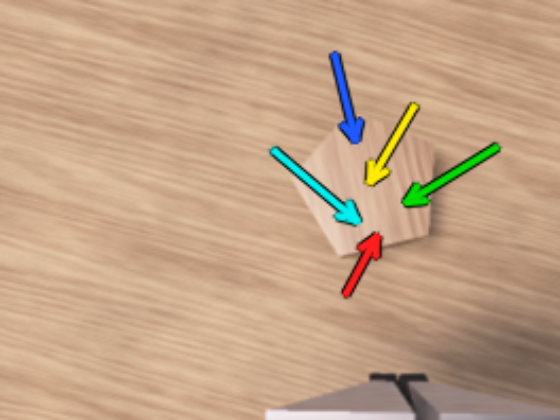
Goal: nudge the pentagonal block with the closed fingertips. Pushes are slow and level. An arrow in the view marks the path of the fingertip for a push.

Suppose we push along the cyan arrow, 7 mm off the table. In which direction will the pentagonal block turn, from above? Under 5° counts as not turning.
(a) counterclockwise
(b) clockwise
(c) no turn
a
